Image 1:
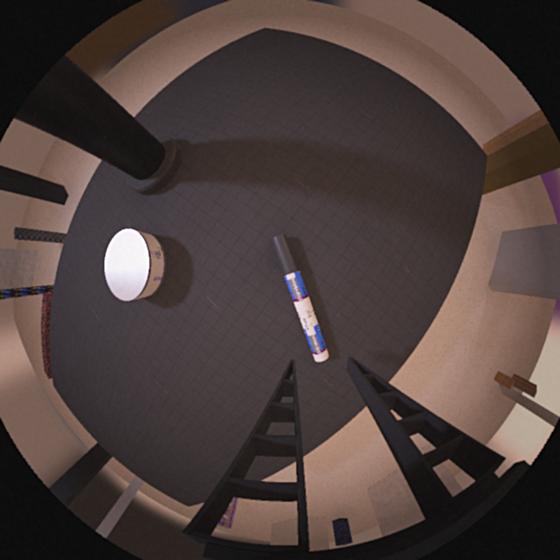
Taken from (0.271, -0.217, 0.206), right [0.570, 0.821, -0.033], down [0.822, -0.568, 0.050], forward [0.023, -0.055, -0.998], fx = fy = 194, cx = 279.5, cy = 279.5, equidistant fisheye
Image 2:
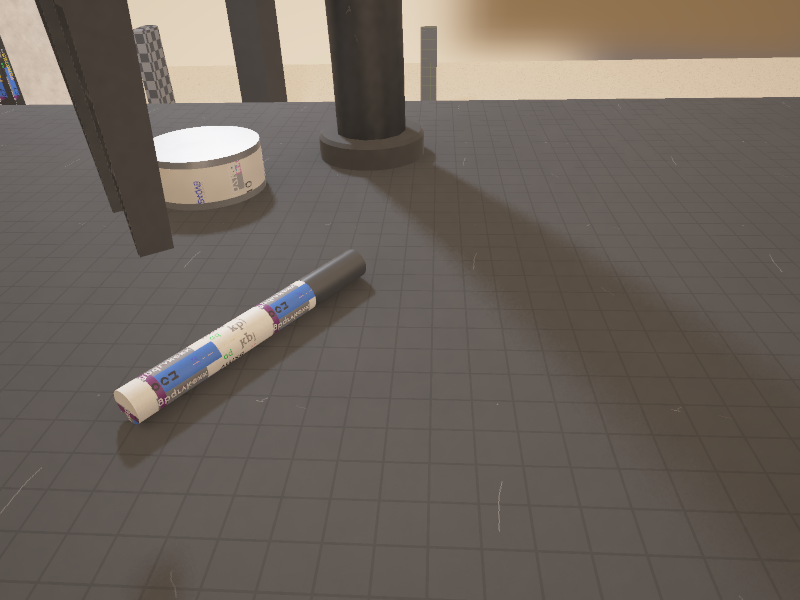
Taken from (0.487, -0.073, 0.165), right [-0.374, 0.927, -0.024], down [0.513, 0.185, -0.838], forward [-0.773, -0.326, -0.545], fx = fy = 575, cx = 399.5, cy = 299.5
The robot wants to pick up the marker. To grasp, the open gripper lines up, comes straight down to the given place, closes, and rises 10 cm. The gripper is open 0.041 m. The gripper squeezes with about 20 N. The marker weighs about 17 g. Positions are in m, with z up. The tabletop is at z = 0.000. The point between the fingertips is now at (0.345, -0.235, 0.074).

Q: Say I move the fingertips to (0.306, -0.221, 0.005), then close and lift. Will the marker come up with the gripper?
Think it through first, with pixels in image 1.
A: Open fingertips: (282, 300) and (320, 299)
Their height above the table: 0.005 m
Way in: clear.
The fingers overlap it by 0.011 m from their tips.
Width at the pads: 0.020 m
Once gripped, the pads press on it head-on.
Weight: about 17 g
Center of mass: (301, 300), 0.000 m horizontally from the middle of where it's gripped
The pads can hold that.
Answer: Yes.

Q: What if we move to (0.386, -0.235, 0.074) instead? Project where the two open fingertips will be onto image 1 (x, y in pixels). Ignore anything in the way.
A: (321, 398) and (367, 393)

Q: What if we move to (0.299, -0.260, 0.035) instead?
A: (243, 321) and (287, 322)

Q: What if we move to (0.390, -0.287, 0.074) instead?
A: (273, 425) and (318, 425)

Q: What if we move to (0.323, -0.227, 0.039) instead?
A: (286, 324) and (331, 324)

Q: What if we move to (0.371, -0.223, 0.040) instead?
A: (318, 361) and (359, 358)

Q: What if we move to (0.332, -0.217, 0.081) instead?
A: (307, 344) and (363, 340)

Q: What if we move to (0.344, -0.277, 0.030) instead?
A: (257, 364) and (297, 364)

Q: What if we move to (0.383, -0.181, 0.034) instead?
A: (359, 343) and (394, 339)
